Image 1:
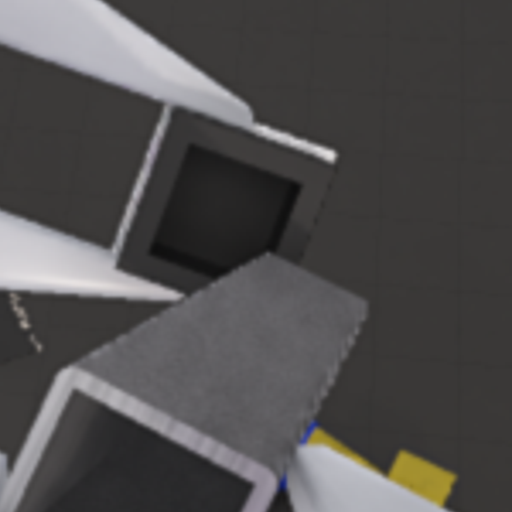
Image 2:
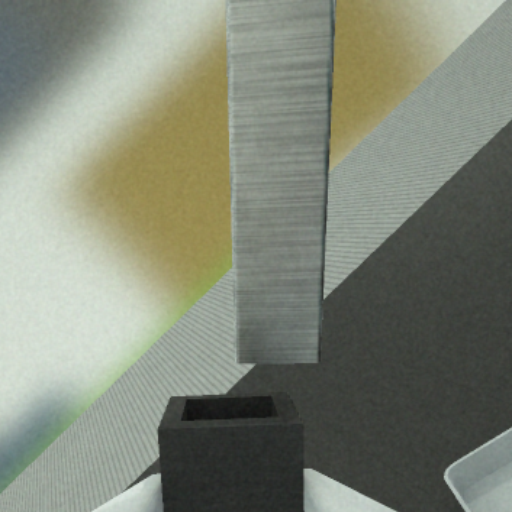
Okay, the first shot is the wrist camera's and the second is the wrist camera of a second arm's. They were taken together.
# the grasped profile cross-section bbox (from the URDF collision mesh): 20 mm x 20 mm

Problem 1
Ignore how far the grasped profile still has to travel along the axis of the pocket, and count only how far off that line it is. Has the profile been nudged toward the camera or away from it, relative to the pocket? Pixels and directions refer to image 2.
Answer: Away from it

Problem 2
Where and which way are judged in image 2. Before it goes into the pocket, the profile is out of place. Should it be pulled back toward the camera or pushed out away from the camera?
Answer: Pulled back

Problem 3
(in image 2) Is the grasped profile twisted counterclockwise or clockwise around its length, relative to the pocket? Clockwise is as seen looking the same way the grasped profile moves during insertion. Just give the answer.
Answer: Clockwise

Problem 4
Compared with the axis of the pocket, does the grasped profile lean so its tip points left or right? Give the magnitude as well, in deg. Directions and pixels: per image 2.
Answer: Left, 1°

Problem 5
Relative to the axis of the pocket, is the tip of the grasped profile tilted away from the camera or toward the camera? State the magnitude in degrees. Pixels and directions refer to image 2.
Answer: Away, 11°

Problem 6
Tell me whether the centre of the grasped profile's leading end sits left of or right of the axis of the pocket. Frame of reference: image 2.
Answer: Right

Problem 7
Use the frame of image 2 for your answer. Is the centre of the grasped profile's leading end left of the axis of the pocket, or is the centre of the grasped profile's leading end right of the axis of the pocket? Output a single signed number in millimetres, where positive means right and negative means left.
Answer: 11.8

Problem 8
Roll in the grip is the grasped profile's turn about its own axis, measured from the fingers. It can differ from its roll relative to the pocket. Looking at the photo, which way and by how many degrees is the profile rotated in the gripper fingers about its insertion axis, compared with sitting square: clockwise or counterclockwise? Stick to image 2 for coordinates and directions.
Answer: clockwise, 27°

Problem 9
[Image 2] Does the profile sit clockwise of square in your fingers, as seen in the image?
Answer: Yes
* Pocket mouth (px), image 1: (224, 219)
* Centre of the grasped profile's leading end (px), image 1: (291, 329)
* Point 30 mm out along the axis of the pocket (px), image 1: (230, 242)
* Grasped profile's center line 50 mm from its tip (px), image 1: (248, 377)
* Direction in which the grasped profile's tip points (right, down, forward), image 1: [0.29, -0.11, 0.95]
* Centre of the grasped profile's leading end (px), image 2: (277, 349)
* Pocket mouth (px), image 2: (229, 407)
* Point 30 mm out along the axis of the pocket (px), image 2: (223, 272)
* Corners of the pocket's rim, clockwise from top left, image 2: (186, 399), (271, 395), (279, 417), (180, 421)
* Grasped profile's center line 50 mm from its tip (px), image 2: (279, 123)
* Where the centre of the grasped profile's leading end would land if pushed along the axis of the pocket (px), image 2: (277, 390)
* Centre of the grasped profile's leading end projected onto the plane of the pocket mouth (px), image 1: (286, 318)

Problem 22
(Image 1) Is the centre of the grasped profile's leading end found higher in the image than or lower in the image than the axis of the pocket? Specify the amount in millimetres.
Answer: Lower, 17.2 mm

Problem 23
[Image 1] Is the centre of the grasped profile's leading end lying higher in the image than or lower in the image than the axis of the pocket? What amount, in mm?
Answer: Lower, 17.2 mm

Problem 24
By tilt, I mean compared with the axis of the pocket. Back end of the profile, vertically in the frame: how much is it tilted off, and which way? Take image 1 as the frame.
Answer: 3°, up

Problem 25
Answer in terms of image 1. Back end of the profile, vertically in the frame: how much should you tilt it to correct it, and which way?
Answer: 3°, down
